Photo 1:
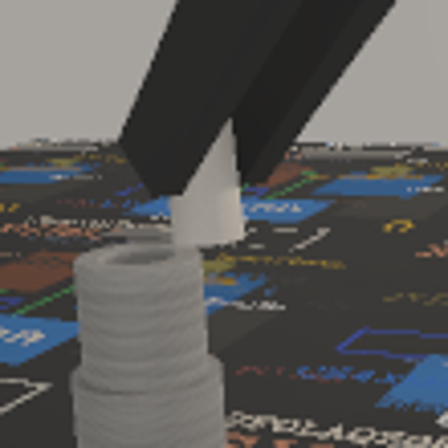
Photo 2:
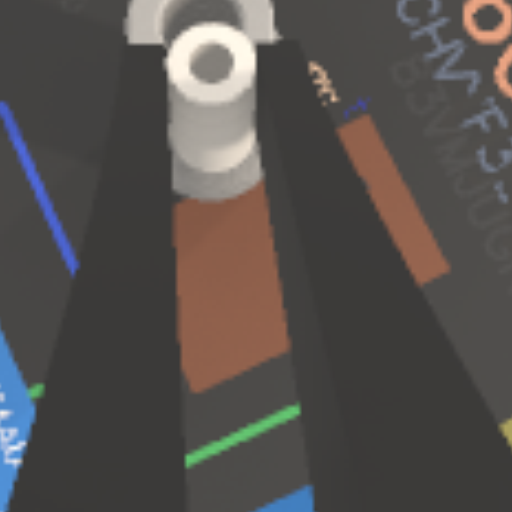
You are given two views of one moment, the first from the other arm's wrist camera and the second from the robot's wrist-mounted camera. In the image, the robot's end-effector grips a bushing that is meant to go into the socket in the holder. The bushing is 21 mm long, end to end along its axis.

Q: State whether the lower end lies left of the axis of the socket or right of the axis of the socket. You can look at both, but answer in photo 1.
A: Right

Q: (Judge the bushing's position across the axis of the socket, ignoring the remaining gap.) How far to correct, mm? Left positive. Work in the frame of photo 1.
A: 11 mm

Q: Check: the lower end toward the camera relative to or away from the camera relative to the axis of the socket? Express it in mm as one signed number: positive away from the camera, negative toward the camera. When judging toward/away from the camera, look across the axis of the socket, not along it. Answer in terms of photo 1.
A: -13

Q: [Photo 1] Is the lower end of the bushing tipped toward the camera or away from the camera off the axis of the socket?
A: Toward

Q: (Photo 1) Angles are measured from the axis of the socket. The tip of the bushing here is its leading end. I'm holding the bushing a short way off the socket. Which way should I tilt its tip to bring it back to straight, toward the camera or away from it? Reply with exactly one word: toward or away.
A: away
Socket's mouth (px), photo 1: (137, 256)
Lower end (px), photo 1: (209, 241)
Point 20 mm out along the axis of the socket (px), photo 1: (127, 126)
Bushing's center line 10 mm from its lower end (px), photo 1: (201, 171)
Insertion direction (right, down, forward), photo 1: [0.07, 0.98, 0.19]
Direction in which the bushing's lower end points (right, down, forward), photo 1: [0.12, 0.99, 0.09]
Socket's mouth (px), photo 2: (200, 22)
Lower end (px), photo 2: (213, 134)
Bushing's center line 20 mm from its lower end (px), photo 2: (211, 67)
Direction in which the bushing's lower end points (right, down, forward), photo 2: [0.03, 0.50, 0.87]
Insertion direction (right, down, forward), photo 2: [0.05, 0.40, 0.92]
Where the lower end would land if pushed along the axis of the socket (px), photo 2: (214, 143)
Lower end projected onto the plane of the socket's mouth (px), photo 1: (211, 270)
